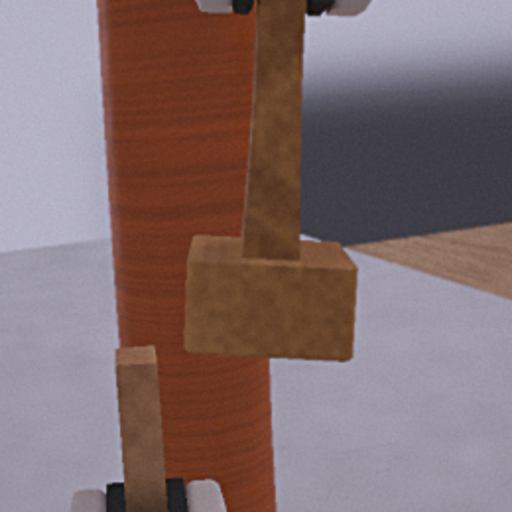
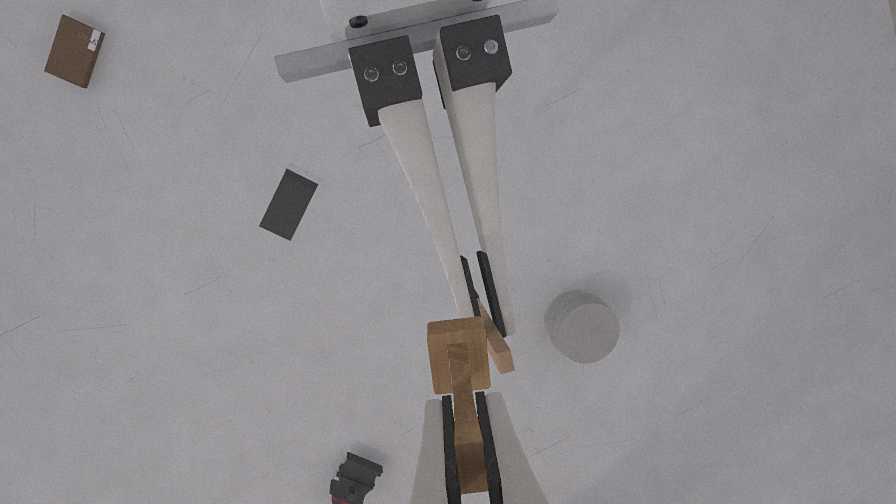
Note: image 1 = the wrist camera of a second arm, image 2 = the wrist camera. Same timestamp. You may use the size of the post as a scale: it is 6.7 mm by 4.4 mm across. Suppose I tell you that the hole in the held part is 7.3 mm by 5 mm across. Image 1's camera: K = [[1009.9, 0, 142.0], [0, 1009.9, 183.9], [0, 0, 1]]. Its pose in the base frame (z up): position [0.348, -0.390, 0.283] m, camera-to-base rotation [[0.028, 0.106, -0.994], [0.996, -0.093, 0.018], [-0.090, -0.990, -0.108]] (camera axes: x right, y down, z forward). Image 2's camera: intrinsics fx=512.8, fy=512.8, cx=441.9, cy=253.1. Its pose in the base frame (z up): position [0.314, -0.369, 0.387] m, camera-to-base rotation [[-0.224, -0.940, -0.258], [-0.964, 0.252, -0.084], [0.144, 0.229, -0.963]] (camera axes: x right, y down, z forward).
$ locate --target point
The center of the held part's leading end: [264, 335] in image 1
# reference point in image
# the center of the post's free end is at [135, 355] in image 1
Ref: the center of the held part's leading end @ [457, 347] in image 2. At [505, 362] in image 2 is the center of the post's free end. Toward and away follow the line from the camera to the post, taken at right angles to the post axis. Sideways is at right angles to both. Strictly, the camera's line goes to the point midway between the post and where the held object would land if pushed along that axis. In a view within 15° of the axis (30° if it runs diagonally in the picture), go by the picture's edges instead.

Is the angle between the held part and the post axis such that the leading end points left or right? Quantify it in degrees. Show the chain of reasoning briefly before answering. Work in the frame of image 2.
Leading end at [457, 347]
30 mm back along its center line: [464, 409]
If it were straight, that would be at [478, 402]
The difference has a component of 15.3 px left
At about 4.53 px/mm, that's 15.3 / 4.53 = 3.4 mm
Its tail end leans asin(3.4 / 30) = 7° that way, so its leading end points right
Answer: Right, 7°
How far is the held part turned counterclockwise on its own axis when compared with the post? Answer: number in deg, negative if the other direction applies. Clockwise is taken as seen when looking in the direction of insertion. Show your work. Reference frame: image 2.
Across its leading end, its midline runs from [430, 350] to [484, 344]
Matched to the post, that would run from [430, 353] to [484, 341]
So it's rolled about 6° clockwise
Answer: -6
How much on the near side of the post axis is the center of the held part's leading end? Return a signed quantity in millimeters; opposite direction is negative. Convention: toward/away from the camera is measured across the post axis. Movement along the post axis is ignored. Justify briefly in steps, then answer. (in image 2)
Image 2: leading end at [457, 347], post at [505, 362]
Image 1: leading end at [264, 335], post at [135, 355]
Let g be the gap along the axis, d the offset away from image 2's camera, and s the offset to the right in image 2
s ≈ -10.5 mm
In image 2 it looks -9.7 mm out along the axis: 0.48 g + 0.87 d + 0.06 s = -9.7
In image 1 it looks 0.9 mm out along the axis: 0.96 g + 0.27 d - 0.06 s = 0.9
Solving: g = 3.8 mm, d = -12.5 mm
Answer: 12.5
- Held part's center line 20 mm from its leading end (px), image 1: [274, 132]
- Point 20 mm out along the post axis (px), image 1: [121, 172]
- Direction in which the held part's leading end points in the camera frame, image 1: [-0.04, 1.00, 0.09]
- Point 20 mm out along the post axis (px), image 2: [524, 396]
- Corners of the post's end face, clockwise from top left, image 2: [495, 353], [510, 349], [515, 370], [500, 374]
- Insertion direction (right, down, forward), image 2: [-0.13, -0.23, 0.97]
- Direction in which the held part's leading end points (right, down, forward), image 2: [-0.02, -0.28, 0.96]
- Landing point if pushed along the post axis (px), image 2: [455, 342]
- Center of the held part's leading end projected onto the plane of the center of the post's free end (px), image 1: [266, 374]
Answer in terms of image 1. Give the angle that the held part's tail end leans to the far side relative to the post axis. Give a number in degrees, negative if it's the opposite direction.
2
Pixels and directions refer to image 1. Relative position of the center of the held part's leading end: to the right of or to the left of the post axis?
Right
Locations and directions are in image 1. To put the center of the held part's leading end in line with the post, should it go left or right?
Left
